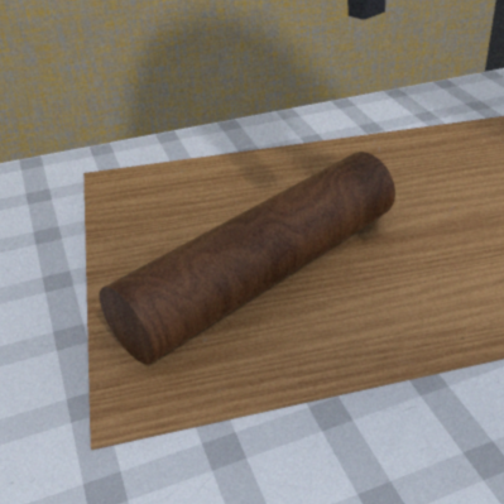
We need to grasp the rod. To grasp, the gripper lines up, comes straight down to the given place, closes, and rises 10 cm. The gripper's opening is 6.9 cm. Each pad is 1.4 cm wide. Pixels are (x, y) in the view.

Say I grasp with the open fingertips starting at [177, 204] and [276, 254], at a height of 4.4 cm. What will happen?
The fingers miss it, and close on air.
